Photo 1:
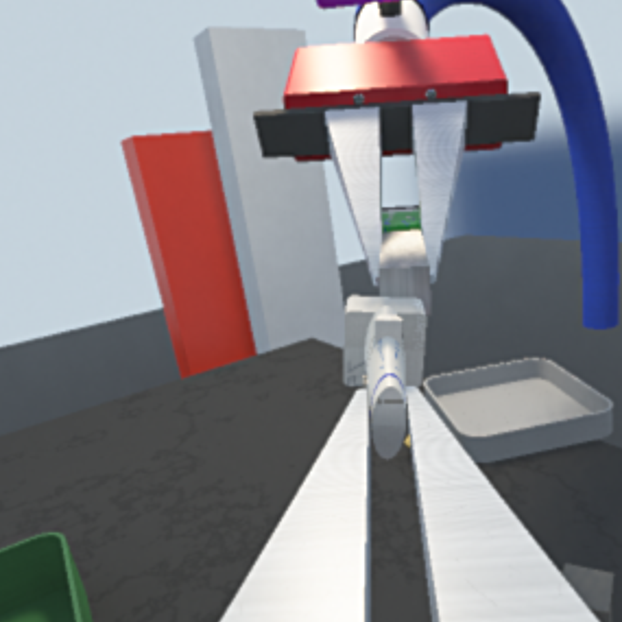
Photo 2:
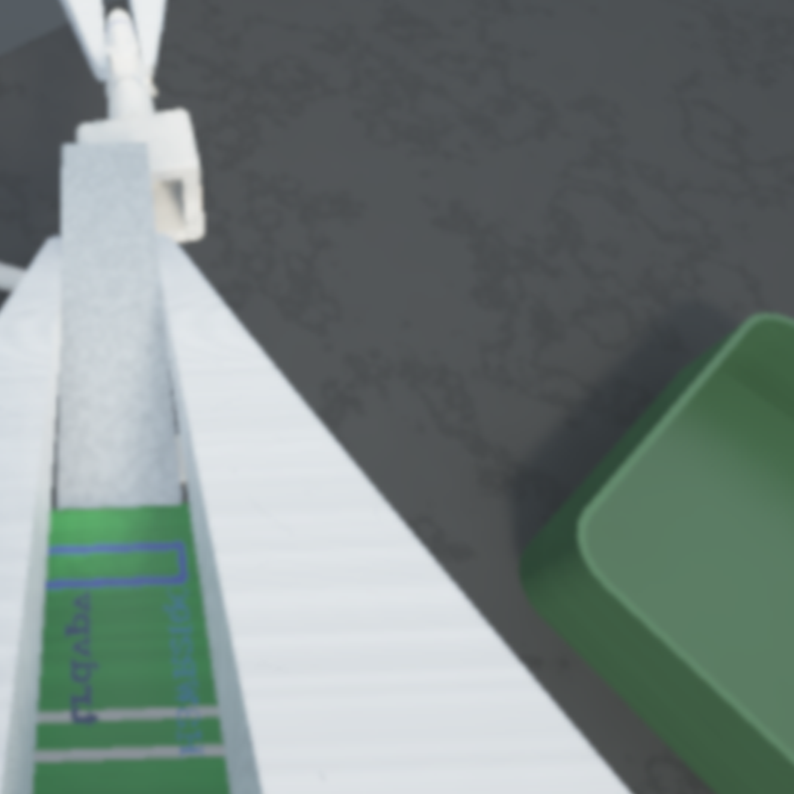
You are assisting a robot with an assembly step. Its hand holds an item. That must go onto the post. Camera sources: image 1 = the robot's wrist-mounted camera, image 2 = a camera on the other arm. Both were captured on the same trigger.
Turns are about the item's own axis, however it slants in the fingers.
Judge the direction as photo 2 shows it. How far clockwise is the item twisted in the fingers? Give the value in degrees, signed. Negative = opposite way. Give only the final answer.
-6

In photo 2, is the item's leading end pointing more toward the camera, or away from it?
toward
